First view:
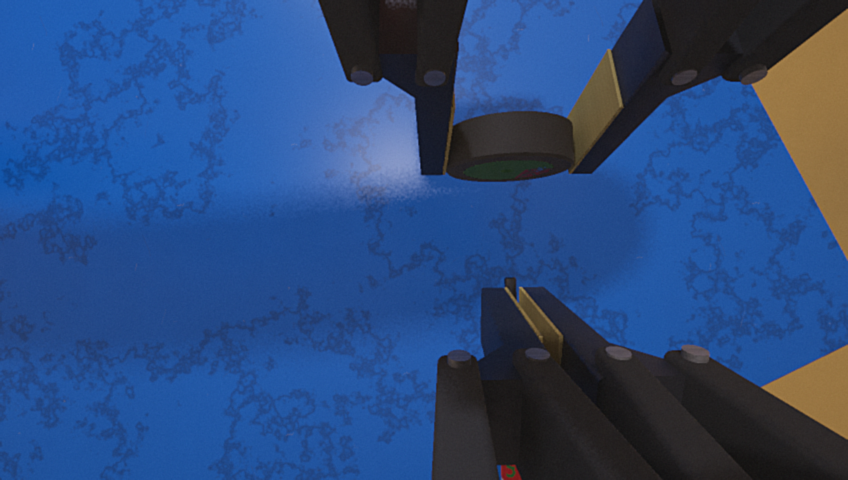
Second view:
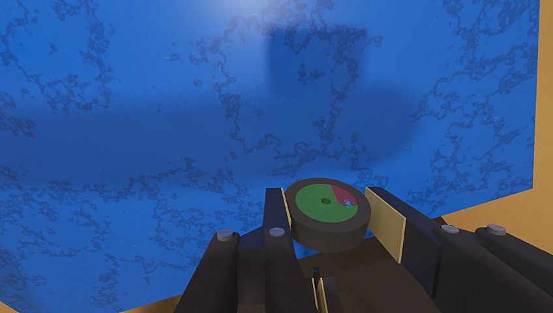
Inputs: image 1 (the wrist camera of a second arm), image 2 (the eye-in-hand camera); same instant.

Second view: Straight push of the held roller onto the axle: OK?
Yes. It's lined up and straight, so push it straight on.
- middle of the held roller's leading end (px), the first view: [507, 170]
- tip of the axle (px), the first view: [510, 277]
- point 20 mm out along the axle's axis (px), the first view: [508, 215]
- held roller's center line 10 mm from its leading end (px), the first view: [506, 140]
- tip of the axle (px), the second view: [316, 268]
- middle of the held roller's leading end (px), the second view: [323, 221]
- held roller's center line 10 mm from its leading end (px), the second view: [325, 205]
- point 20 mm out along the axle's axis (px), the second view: [320, 242]
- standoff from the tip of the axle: 35 mm
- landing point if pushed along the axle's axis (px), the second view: [316, 268]
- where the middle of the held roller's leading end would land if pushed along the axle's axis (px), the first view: [510, 277]
